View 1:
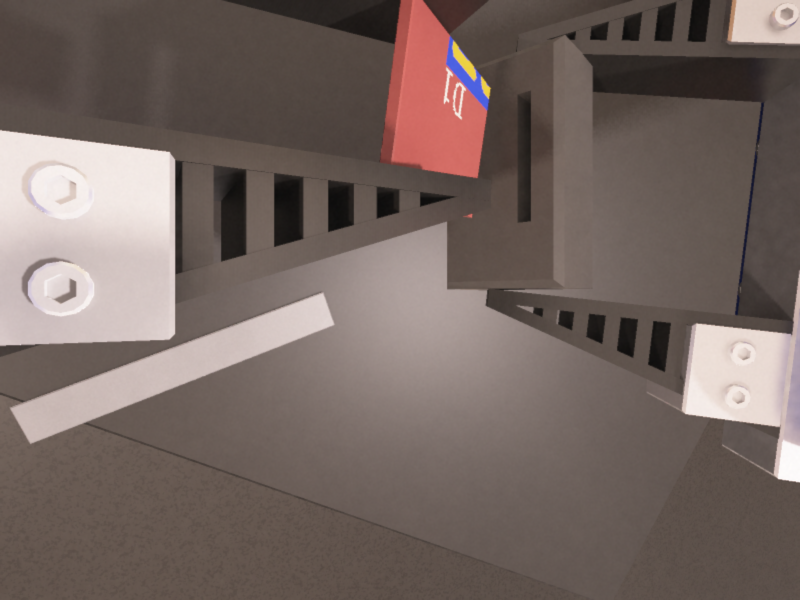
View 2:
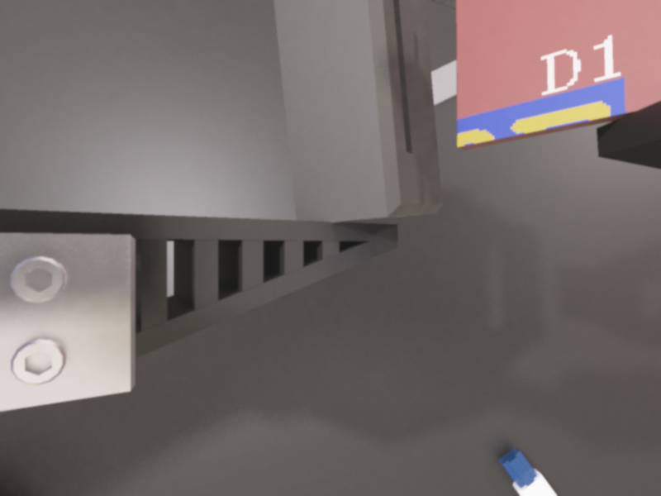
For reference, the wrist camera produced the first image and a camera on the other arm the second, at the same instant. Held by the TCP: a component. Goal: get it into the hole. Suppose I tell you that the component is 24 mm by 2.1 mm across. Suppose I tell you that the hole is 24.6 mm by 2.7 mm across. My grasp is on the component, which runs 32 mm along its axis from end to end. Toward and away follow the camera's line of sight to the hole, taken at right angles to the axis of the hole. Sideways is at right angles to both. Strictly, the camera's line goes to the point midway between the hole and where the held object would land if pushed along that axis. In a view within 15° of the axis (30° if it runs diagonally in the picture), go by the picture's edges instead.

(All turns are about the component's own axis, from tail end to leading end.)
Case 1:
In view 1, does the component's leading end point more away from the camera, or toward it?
away

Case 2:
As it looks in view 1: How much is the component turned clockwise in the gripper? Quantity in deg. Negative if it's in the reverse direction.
8

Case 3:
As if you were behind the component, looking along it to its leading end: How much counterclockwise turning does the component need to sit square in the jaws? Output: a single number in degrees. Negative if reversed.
8
